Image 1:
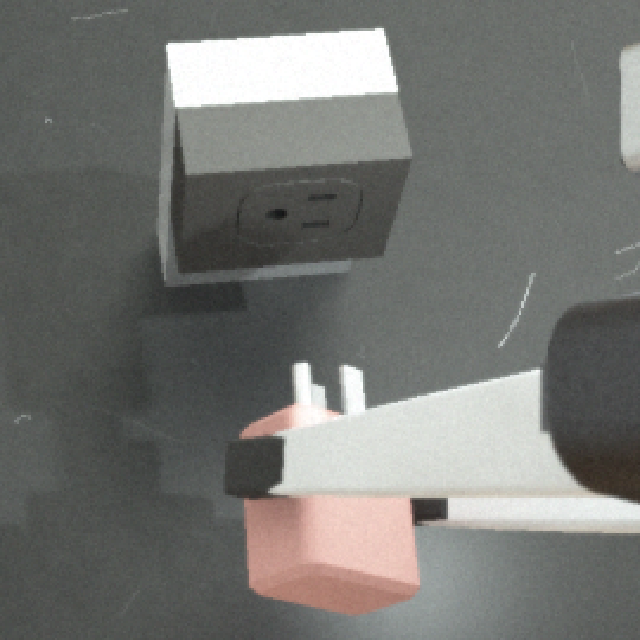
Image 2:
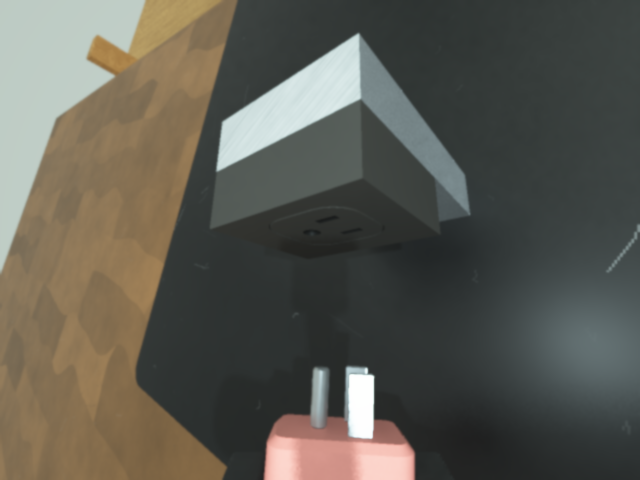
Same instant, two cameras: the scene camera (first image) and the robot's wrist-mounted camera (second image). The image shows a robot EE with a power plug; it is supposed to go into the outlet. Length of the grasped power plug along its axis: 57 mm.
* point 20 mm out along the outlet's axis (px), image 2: [325, 293]
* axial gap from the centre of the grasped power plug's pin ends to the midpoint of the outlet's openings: 40.9 mm
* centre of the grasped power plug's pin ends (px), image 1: [317, 371]
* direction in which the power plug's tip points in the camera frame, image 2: [0.06, -0.97, 0.22]
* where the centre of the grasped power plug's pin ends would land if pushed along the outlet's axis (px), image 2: [340, 236]
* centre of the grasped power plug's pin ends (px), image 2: [341, 368]

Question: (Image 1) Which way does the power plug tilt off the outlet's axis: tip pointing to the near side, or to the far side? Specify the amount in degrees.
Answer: near side, 1.1°

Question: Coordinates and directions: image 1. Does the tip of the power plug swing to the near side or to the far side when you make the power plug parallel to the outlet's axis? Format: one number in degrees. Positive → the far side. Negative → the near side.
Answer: 1.1
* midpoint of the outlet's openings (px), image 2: [326, 229]
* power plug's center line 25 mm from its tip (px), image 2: [337, 464]

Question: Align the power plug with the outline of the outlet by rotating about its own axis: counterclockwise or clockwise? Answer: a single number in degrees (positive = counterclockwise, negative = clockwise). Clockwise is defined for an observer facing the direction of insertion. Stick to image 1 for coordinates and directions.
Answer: 38.6
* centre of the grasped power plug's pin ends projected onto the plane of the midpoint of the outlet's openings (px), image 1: [291, 231]

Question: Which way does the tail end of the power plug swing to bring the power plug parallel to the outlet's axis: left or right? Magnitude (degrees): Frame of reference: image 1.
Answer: right, 5.0°

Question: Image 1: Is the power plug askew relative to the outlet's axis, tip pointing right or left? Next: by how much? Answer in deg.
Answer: right, 5.0°
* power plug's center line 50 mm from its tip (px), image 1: [333, 567]
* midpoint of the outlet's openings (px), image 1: [298, 213]

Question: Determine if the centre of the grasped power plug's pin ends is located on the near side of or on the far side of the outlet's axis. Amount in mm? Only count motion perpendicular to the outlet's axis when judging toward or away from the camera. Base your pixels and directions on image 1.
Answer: far side, 8.7 mm

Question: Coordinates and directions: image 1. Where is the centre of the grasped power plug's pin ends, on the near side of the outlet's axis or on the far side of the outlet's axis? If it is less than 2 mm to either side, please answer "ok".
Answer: far side
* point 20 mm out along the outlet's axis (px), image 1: [311, 280]

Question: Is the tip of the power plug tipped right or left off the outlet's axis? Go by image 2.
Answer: right

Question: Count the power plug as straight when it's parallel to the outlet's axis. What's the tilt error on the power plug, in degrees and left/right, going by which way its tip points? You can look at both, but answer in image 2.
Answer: 2.5° right
